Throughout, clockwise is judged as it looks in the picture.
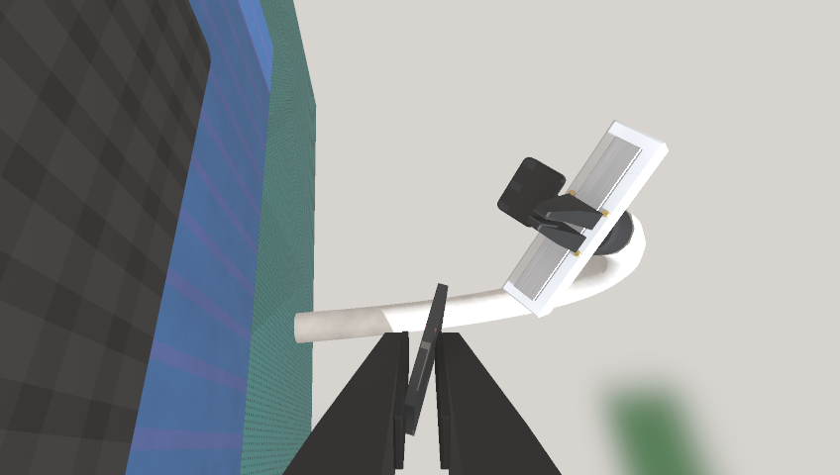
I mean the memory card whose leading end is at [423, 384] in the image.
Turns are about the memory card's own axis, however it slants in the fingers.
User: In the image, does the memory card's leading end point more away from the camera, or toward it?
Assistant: away

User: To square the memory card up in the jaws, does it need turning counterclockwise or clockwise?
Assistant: counterclockwise

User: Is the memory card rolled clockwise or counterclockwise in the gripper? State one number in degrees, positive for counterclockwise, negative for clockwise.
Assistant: -16
